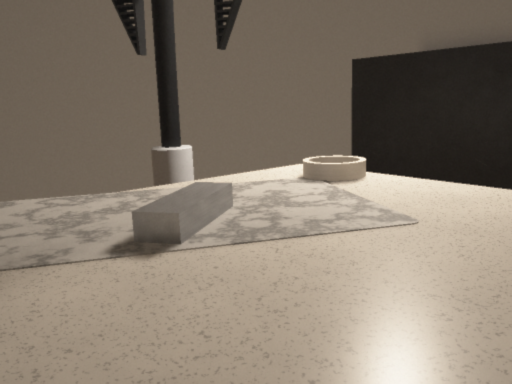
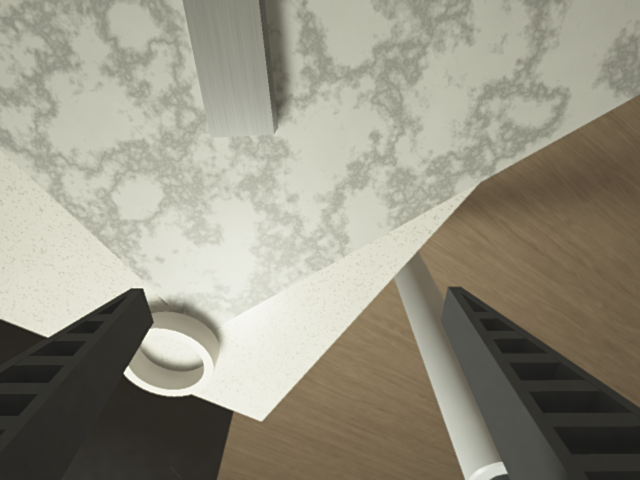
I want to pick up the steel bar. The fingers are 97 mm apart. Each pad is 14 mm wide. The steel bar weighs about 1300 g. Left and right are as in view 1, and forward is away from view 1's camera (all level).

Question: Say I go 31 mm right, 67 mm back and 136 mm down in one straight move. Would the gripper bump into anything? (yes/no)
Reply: no
